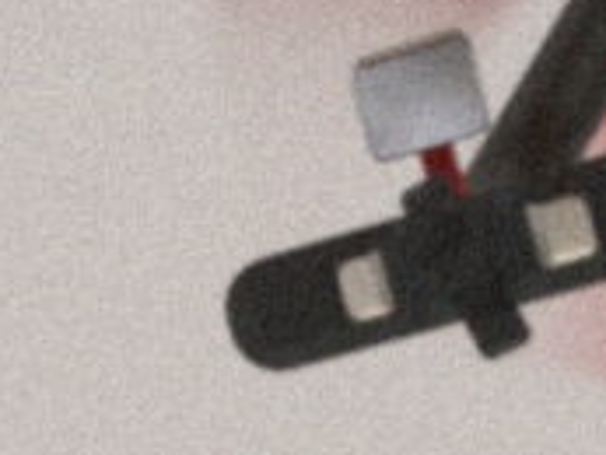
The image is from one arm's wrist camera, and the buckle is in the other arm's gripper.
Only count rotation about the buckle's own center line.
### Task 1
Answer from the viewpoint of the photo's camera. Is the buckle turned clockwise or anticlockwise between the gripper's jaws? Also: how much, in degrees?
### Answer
anticlockwise, 12°
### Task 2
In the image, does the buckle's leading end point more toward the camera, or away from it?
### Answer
toward
